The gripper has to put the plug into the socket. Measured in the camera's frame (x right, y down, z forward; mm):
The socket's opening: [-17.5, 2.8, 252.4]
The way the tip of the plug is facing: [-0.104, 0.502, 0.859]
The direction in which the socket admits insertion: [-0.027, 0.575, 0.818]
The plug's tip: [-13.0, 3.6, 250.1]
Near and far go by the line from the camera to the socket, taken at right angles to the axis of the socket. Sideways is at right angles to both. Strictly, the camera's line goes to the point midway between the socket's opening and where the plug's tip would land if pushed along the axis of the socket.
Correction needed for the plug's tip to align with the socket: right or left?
left
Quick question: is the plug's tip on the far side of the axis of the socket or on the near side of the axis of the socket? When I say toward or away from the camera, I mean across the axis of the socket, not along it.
near side
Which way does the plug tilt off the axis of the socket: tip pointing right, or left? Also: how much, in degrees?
left, 4°
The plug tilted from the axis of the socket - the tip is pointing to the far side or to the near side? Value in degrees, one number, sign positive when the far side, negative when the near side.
5
